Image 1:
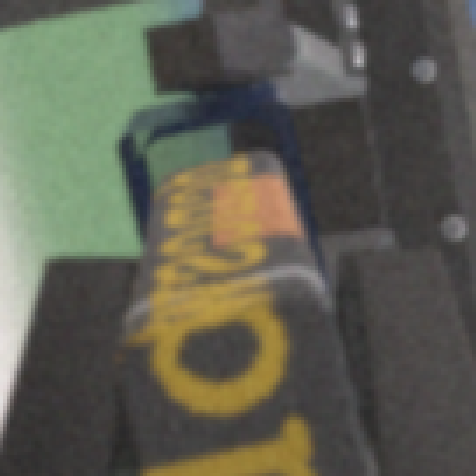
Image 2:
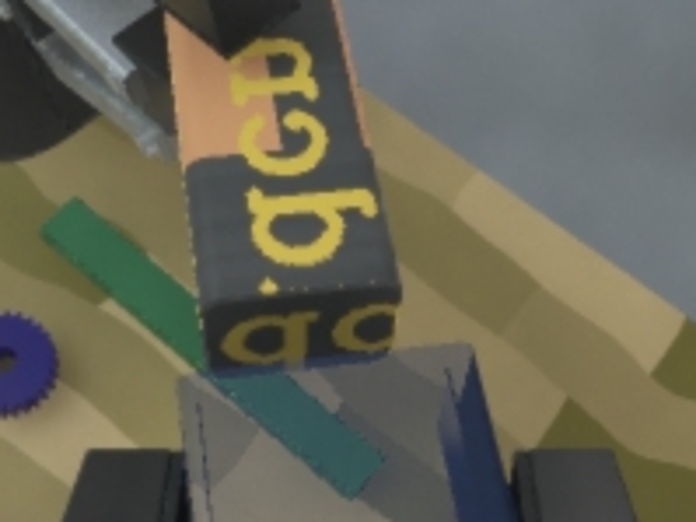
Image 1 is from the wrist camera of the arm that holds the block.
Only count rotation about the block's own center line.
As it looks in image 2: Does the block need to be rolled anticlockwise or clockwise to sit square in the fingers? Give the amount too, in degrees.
Anticlockwise, 12 deg
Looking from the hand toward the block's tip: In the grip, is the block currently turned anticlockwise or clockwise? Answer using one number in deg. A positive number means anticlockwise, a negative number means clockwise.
12
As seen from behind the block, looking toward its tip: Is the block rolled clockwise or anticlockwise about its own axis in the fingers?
Anticlockwise
